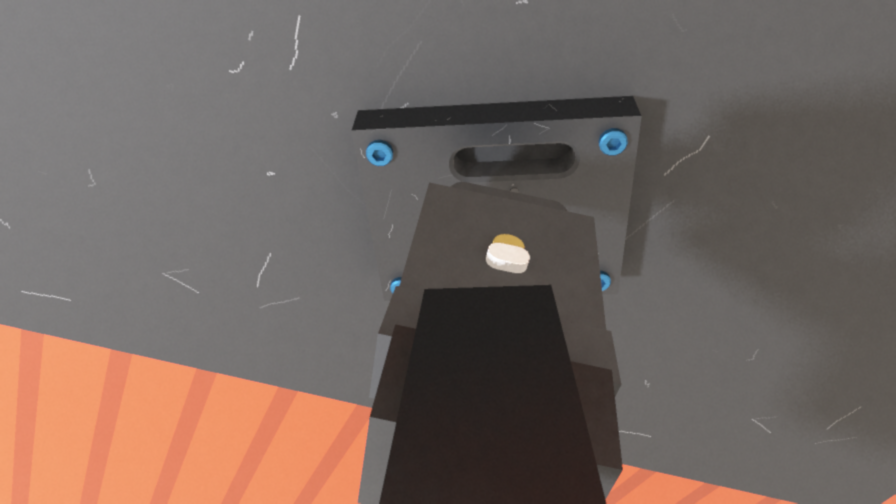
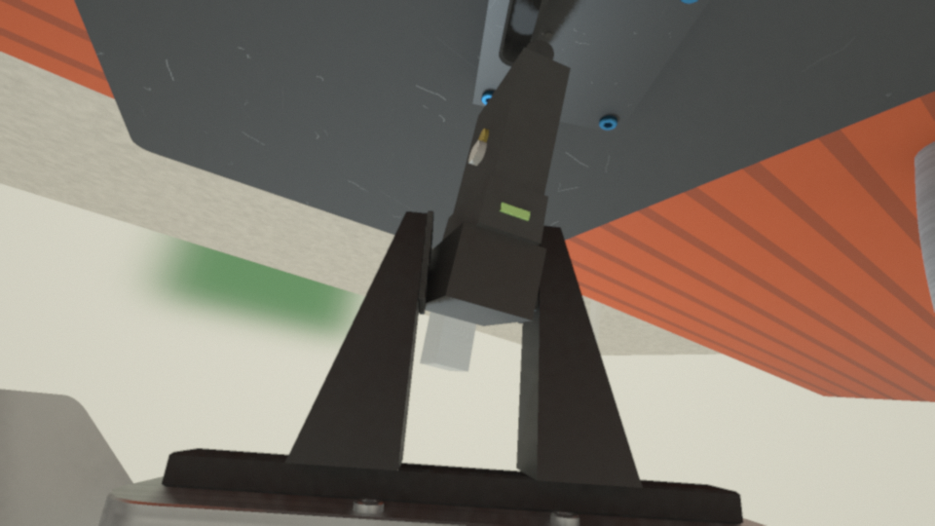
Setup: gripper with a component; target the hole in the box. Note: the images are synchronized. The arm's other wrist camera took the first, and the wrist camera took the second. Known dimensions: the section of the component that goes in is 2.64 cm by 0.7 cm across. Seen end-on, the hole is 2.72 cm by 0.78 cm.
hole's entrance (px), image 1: (513, 162)
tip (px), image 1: (506, 204)
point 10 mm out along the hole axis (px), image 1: (516, 187)
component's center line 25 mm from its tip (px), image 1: (499, 279)
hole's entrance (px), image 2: (521, 28)
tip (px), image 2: (524, 71)
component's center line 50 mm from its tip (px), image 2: (483, 245)
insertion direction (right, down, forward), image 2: [0.17, -0.93, 0.32]
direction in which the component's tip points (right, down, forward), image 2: [0.23, -0.94, 0.24]
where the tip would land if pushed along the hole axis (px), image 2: (530, 36)
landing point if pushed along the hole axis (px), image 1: (504, 173)
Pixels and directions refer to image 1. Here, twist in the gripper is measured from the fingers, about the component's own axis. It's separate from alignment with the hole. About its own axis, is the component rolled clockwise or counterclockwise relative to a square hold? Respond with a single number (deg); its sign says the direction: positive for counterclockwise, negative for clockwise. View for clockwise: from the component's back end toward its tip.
-13
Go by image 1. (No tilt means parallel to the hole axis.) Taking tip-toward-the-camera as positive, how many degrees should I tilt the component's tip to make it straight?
3 degrees
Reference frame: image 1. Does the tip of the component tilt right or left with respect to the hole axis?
right
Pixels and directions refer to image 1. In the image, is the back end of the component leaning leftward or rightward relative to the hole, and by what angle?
Leftward, 5°
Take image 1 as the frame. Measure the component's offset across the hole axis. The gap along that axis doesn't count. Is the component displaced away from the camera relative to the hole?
Yes
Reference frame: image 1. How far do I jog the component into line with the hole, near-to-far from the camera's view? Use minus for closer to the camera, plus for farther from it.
-3 mm
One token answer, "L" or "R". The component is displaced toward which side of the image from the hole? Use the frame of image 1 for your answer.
L
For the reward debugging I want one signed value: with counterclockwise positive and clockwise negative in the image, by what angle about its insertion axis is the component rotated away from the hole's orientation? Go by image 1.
-14°
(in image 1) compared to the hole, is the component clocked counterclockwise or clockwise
clockwise
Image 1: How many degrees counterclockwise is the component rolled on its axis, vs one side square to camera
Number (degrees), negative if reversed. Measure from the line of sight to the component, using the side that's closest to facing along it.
-8
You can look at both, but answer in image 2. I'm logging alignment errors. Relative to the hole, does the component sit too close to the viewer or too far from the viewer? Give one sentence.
It sits too far from the viewer.
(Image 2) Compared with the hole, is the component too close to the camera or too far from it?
Too far
